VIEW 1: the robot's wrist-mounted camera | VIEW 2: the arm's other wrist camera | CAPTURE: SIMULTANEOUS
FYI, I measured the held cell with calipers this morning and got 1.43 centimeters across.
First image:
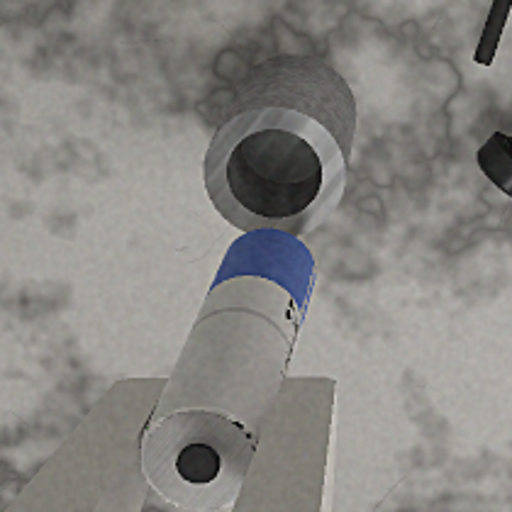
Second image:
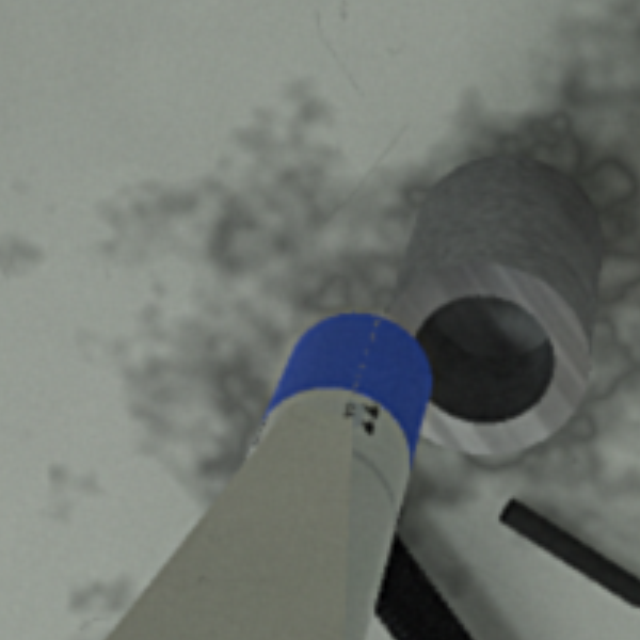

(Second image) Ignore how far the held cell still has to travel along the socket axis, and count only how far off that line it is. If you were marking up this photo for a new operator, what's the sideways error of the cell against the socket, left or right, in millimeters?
Left, 11.6 mm
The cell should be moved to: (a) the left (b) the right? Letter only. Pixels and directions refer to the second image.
b
